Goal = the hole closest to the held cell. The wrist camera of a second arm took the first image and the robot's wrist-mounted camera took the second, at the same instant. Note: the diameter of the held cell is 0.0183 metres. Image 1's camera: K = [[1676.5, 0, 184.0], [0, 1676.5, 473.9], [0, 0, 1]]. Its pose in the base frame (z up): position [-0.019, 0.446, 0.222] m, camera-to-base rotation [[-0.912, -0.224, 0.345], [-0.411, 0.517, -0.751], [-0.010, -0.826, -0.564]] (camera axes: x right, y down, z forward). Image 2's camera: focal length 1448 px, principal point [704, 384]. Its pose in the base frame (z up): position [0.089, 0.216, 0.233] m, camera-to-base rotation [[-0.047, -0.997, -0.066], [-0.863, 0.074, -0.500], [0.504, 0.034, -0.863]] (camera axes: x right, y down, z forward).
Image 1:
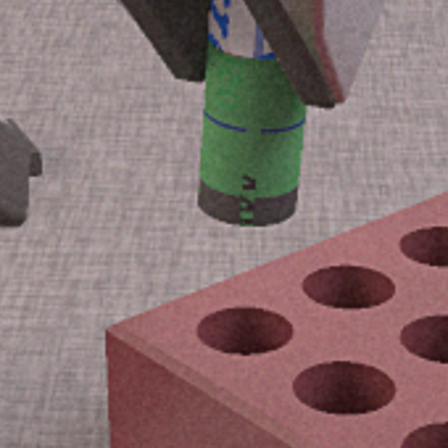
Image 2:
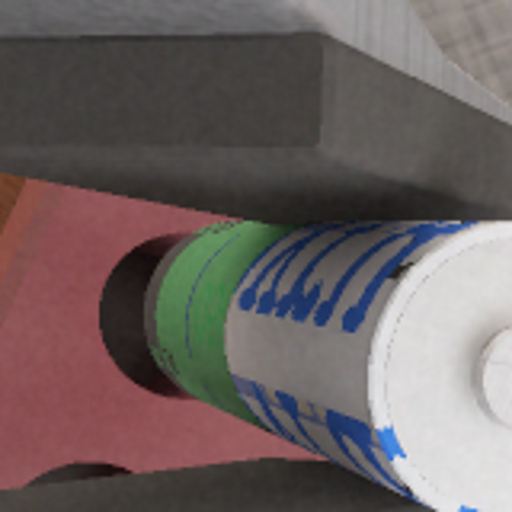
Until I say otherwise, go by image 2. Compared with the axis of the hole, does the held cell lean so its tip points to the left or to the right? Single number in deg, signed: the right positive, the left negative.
-1.4
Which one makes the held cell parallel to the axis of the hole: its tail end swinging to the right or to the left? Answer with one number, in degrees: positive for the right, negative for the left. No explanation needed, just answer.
-1.4
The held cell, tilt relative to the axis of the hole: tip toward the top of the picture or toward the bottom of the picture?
Up
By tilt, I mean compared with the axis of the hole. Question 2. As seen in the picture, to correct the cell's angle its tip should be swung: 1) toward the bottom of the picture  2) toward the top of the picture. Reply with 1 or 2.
1
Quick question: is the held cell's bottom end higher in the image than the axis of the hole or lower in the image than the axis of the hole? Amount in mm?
0.1 mm lower
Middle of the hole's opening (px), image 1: [244, 330]
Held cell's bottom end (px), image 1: [246, 205]
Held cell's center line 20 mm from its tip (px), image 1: [255, 103]
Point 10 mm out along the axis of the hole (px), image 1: [245, 284]
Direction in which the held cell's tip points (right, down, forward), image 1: [-0.06, 0.82, 0.57]
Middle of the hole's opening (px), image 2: [188, 316]
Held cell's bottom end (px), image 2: [241, 315]
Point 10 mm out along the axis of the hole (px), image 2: [206, 315]
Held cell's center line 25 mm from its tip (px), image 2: [318, 332]
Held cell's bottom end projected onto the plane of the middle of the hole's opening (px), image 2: [188, 316]
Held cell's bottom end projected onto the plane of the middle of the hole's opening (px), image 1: [245, 330]
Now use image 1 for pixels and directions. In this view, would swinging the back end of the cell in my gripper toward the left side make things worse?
No
